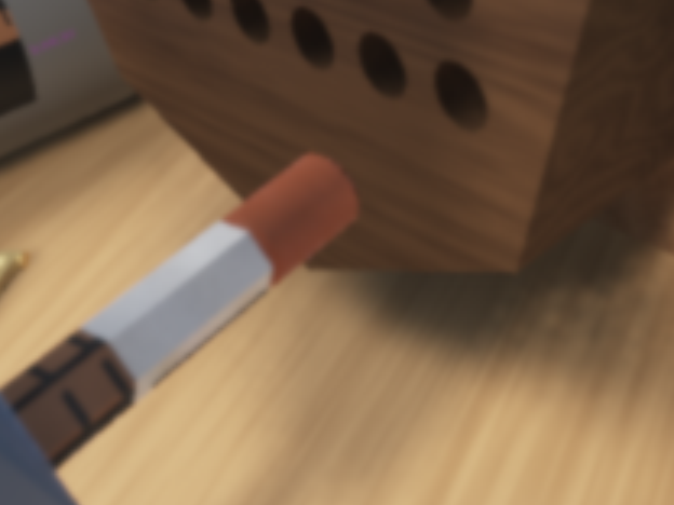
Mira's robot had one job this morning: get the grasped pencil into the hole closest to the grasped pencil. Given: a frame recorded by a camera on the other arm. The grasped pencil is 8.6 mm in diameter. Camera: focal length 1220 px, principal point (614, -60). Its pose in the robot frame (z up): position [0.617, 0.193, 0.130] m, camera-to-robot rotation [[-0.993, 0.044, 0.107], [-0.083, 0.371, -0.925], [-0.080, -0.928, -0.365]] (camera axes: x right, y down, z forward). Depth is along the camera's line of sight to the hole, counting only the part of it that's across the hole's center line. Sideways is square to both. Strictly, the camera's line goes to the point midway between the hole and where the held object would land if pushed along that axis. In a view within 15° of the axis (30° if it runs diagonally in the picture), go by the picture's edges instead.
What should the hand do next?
Swing the grasped pencil's tail end 8° up in the image and 4° farther from the camera, pivoting on its leading end. Shift the grasped pencil 1.5 mm up in the image. Then guide it straight in.
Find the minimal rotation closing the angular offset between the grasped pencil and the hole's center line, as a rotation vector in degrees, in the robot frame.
[3, -3, -8]
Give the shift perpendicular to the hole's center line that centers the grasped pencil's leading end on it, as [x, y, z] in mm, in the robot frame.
[0.7, -0.5, 1.3]
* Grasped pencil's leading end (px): (334, 183)
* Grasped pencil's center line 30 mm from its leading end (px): (98, 373)
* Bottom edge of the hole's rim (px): (479, 130)
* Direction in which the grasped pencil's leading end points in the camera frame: [0.53, -0.42, 0.74]
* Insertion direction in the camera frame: [0.65, -0.33, 0.69]
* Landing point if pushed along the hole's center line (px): (466, 107)
